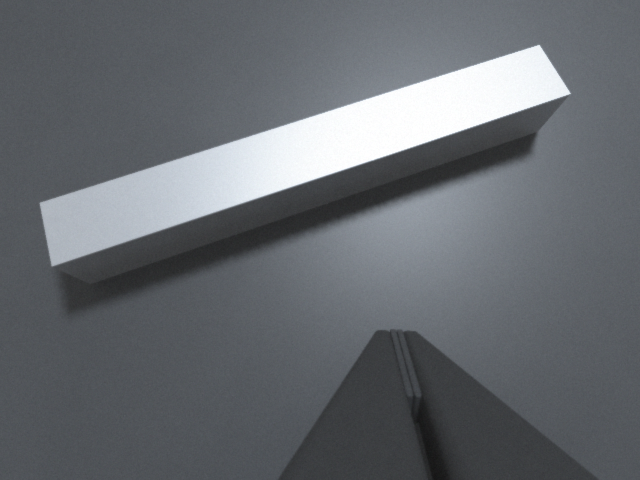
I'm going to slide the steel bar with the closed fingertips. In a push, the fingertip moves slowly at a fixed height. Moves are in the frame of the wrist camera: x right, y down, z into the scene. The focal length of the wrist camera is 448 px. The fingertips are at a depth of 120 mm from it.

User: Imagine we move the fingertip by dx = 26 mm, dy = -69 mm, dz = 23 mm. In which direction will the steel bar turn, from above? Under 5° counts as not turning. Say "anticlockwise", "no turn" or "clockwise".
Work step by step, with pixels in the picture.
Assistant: The push goes from (394, 341) to (464, 107).
In the picture, it goes mostly up.
The center of mass is at (317, 163). Projected to the push's height, it's at (317, 168).
The push's line passes right of the center of mass.
Pushing up, right of the center of mass, turns it counterclockwise.
Answer: anticlockwise

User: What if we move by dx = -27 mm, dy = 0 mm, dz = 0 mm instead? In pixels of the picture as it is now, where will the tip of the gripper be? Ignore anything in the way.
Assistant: (295, 341)
